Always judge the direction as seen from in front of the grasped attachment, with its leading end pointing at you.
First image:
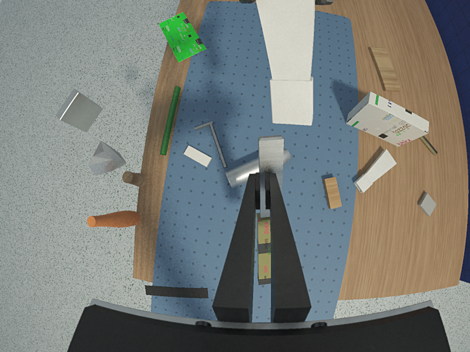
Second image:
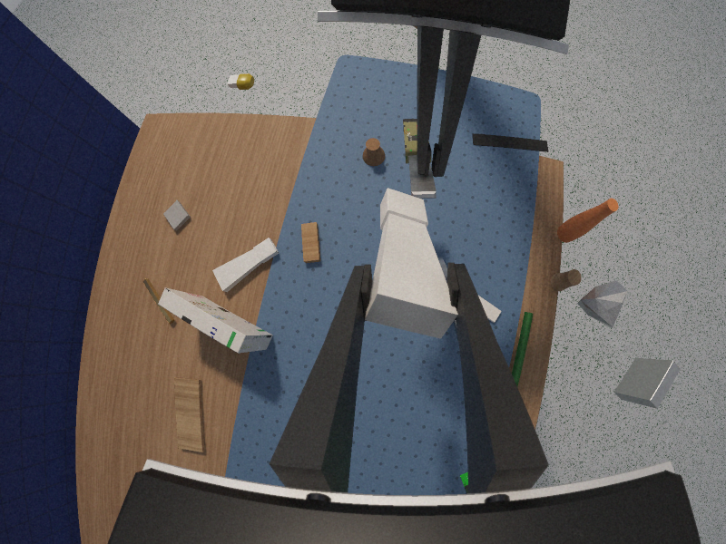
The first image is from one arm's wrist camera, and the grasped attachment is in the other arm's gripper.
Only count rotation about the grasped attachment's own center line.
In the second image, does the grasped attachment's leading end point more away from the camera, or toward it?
Away
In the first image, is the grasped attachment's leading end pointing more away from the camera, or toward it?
Away
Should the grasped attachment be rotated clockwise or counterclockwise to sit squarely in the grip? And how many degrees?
Clockwise, 23°
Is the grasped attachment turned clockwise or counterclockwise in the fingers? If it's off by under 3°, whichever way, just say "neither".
Counterclockwise
